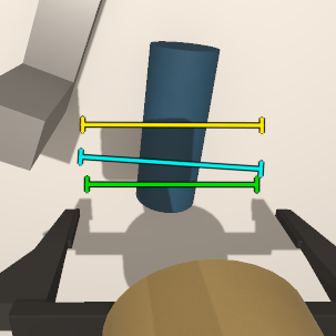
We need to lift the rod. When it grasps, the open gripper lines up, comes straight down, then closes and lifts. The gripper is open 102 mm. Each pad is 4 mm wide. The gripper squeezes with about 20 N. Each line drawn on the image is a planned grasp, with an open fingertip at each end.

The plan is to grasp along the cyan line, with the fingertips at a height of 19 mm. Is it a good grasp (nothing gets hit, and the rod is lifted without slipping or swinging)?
Yes
